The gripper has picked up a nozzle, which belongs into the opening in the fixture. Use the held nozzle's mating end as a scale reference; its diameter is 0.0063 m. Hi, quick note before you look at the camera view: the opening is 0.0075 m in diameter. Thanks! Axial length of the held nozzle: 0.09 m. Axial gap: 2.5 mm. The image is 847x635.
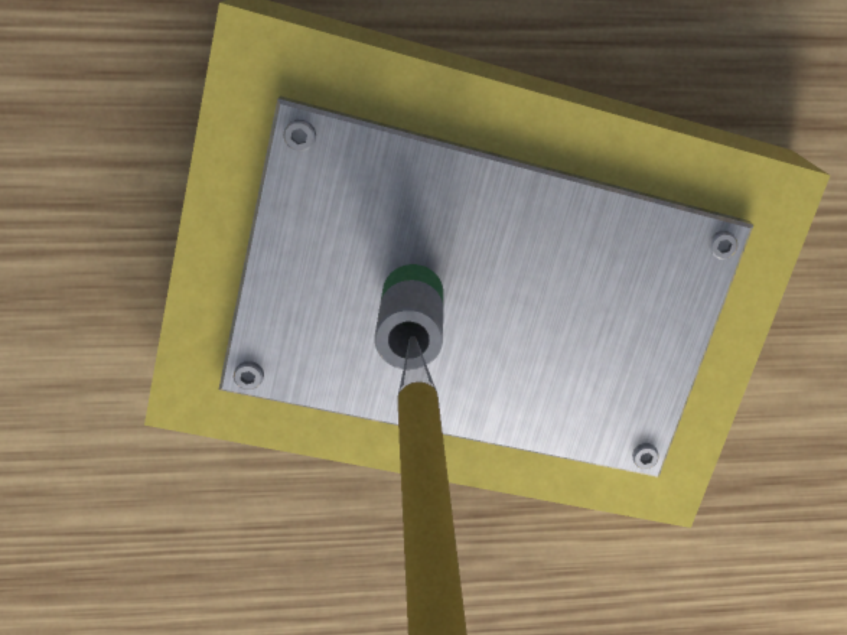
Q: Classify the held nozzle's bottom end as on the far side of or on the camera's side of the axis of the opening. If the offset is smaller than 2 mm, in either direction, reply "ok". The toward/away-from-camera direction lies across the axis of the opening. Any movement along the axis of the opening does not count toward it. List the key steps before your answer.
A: Tip at (412, 339), opening at (408, 340)
Gap along the axis ≈ 2.5 mm
Pushed straight in, it lands at (413, 333)
Its miss has a component of 6.8 px towards the camera
Scale that way ≈ 5.01 px/mm
Offset = 6.8 / 5.01 = 1.4 mm
Answer: ok
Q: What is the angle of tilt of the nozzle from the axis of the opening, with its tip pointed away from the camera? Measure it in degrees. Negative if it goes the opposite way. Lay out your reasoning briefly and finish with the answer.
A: Tip at (412, 339)
50 mm back along its center line: (427, 518)
If it were straight, that would be at (399, 500)
The difference has a component of 17.2 px away from the camera
At about 6.55 px/mm, that's 17.2 / 6.55 = 2.6 mm
Its rear end leans asin(2.6 / 50) = 3° that way, so its tip points towards the camera
Answer: -3
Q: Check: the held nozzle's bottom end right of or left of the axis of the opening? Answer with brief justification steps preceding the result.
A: Tip at (412, 339), opening at (408, 340)
Gap along the axis ≈ 2.5 mm
Pushed straight in, it lands at (413, 333)
Its miss has a component of 3.9 px right
Scale that way ≈ 5.56 px/mm
Offset = 3.9 / 5.56 = 0.7 mm
Answer: Right
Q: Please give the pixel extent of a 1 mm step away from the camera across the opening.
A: 5.0
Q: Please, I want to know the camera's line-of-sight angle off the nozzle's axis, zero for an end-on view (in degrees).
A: 28 degrees
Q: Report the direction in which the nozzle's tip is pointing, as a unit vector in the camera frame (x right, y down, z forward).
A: [-0.19, -0.39, 0.90]
